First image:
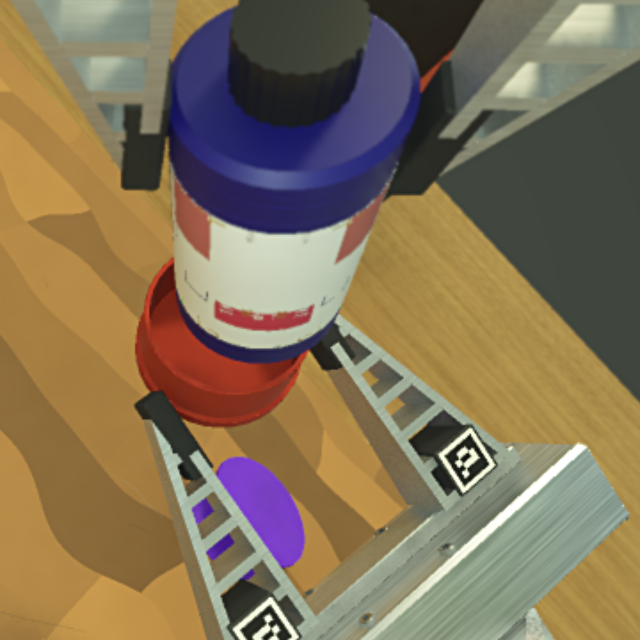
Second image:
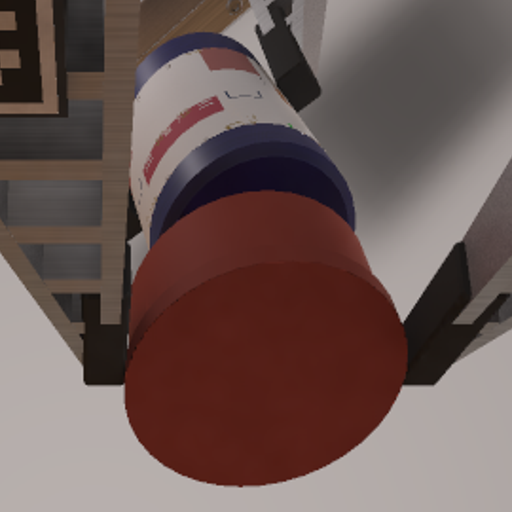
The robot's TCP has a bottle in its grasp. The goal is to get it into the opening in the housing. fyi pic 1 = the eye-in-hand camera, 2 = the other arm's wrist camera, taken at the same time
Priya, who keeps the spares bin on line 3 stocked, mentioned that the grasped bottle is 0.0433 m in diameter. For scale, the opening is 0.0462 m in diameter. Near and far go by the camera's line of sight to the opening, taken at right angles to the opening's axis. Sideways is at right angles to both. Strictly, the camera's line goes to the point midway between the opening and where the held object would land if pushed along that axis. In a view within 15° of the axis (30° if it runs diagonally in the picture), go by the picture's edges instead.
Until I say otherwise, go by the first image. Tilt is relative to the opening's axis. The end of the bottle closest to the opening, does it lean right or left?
It leans right.

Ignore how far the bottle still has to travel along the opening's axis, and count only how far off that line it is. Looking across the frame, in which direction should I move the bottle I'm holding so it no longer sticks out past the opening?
To the left.

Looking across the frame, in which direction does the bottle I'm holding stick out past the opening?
To the right.

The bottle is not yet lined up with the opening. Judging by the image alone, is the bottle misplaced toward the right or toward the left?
Toward the right
